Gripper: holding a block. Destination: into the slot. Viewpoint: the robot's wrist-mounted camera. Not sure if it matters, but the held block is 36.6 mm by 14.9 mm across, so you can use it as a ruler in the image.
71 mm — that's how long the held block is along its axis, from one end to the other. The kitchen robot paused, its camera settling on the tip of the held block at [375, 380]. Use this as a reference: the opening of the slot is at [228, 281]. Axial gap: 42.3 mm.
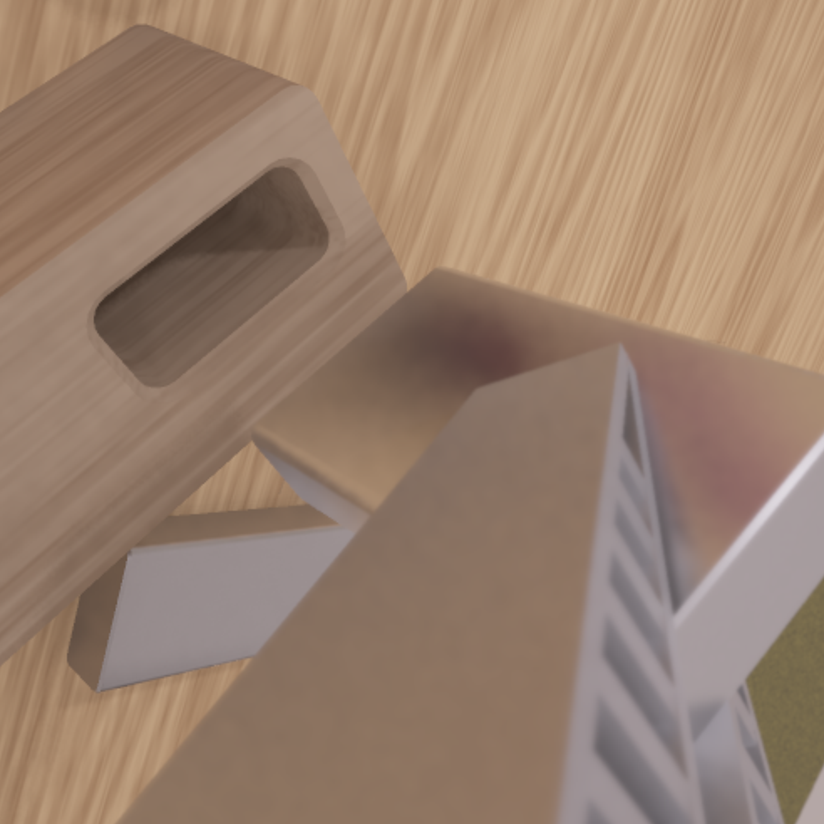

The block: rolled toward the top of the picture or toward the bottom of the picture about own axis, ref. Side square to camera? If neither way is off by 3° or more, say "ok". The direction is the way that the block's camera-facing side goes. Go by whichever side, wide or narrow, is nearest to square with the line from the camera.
Up
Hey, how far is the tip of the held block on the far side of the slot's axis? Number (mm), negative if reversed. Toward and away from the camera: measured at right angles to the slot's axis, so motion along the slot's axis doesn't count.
-3.4
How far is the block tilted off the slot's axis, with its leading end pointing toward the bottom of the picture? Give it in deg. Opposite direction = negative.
4
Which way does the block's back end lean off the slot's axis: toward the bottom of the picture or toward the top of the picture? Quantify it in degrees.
4° up
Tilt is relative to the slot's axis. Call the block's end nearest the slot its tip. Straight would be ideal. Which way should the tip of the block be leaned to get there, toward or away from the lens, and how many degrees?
Toward the lens, 12°
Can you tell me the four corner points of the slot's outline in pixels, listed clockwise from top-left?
[87, 319], [295, 159], [343, 249], [160, 403]
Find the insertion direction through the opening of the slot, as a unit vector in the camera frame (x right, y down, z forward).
[-0.76, -0.42, 0.49]
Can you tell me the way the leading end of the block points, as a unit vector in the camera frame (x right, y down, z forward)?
[-0.70, -0.29, 0.65]
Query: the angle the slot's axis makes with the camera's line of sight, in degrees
37
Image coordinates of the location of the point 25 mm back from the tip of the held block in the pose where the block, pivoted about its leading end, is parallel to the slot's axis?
[500, 456]
